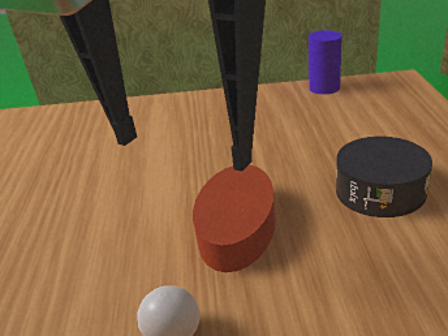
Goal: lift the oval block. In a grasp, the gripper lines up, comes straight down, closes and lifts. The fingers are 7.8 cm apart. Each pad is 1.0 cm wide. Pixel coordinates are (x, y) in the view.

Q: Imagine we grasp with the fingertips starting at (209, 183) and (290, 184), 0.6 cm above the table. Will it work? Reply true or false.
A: false
